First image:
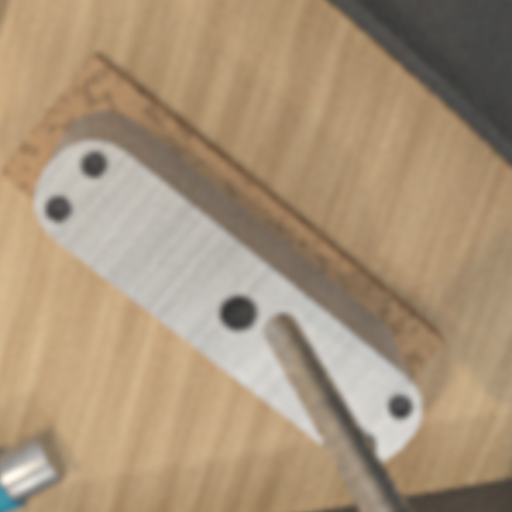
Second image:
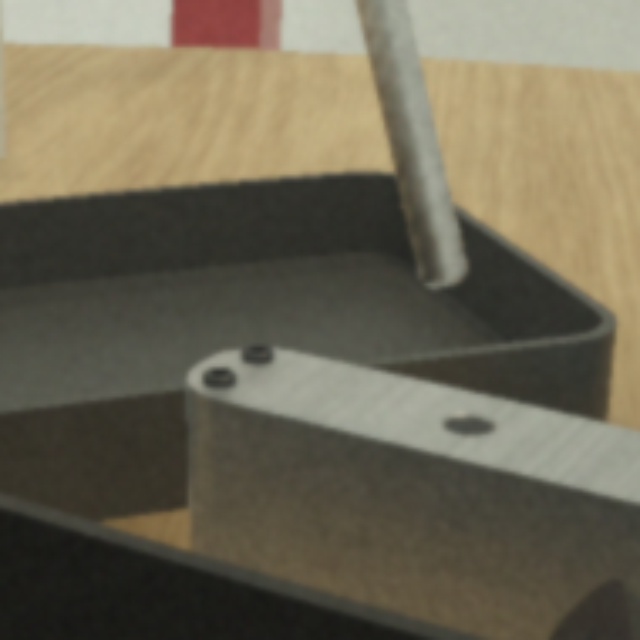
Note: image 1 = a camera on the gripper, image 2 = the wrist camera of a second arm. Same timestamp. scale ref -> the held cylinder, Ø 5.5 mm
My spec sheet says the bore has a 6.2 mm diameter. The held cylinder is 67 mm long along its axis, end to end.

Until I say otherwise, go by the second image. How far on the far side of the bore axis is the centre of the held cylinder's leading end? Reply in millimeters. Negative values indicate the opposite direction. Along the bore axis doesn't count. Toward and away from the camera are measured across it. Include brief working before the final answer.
The second image: tip at (445, 282), bore at (468, 424)
The first image: tip at (279, 325), bore at (238, 314)
Let g be the gap along the axis, d the offset away from the second image's camera, and s the offset to the right in the second image
s ≈ -3.6 mm
In the second image it looks 15.6 mm out along the axis: 0.91 g + 0.41 d = 15.6
In the first image it looks 2.5 mm out along the axis: 0.33 g + 0.87 d - 0.37 s = 2.5
Solving: g = 19.9 mm, d = -6.2 mm
Answer: -6.2
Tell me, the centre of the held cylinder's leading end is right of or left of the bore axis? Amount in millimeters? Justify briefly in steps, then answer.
Tip at (445, 282), bore at (468, 424)
Gap along the axis ≈ 19.9 mm
Pushed straight in, it lands at (437, 444)
Its miss has a component of 30.4 px left
Scale that way ≈ 8.49 px/mm
Offset = 30.4 / 8.49 = 3.6 mm
Answer: 3.6 mm left
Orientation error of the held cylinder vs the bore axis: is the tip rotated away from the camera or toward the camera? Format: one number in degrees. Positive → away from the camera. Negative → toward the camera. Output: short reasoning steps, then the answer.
If it were straight, the held cylinder would be seen about 71° from end-on
It's seen about 79° from end-on
Its tail end leans 79 - 71 = 8° away from the camera, so its tip points toward the camera
Answer: -8
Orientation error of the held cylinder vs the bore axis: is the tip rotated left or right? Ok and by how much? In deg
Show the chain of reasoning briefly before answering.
Tip at (445, 282)
30 mm back along its center line: (385, 19)
If it were straight, that would be at (460, 17)
The difference has a component of 76.3 px left
At about 9.34 px/mm, that's 76.3 / 9.34 = 8.2 mm
Its tail end leans asin(8.2 / 30) = 16° that way, so its tip points right
Answer: 16° right
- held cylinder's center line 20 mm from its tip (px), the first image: (322, 400)
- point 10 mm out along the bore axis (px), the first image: (241, 335)
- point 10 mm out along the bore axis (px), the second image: (473, 346)
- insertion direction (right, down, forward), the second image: [-0.06, 0.90, 0.43]
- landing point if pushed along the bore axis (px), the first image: (270, 285)
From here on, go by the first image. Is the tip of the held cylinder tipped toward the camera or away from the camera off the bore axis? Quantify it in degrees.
14° toward
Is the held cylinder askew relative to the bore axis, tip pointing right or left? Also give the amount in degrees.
11° left
